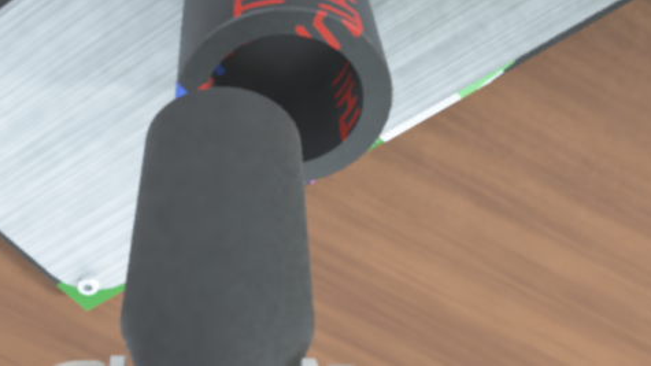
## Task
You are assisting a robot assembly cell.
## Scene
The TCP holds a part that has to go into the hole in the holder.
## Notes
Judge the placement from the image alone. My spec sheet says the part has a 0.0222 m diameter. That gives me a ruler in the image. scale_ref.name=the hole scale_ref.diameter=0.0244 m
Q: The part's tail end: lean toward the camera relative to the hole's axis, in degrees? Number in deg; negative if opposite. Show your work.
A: Leading end at (222, 146)
30 mm back along its center line: (217, 324)
If it were straight, that would be at (221, 313)
The difference has a component of 11.5 px away from the camera
At about 6.2 px/mm, that's 11.5 / 6.2 = 1.9 mm
Its tail end leans asin(1.9 / 30) = 4° that way, so its leading end points toward the camera
Final answer: -4

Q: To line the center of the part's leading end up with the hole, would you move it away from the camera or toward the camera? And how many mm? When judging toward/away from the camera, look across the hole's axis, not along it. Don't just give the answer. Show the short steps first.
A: Leading end at (222, 146), hole at (283, 102)
Gap along the axis ≈ 10.8 mm
Pushed straight in, it lands at (223, 101)
Its miss has a component of 3.2 px toward the camera
Scale that way ≈ 5.35 px/mm
Offset = 3.2 / 5.35 = 0.6 mm
Final answer: 0.6 mm away

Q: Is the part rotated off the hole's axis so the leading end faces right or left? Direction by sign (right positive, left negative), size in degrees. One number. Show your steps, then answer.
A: Leading end at (222, 146)
30 mm back along its center line: (217, 324)
If it were straight, that would be at (221, 313)
The difference has a component of 5.5 px left
At about 8.8 px/mm, that's 5.5 / 8.8 = 0.6 mm
Its tail end leans asin(0.6 / 30) = 1° that way, so its leading end points right
Final answer: 1

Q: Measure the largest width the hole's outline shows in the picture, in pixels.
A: 159

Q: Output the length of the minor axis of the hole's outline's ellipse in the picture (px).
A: 130

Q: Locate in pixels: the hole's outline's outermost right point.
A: (363, 99)

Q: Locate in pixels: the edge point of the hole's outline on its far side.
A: (285, 164)

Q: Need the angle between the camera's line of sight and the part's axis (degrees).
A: 42

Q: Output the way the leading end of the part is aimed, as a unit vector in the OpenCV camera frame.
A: [0.02, -0.54, 0.84]

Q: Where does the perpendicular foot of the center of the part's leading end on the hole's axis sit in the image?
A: (288, 146)
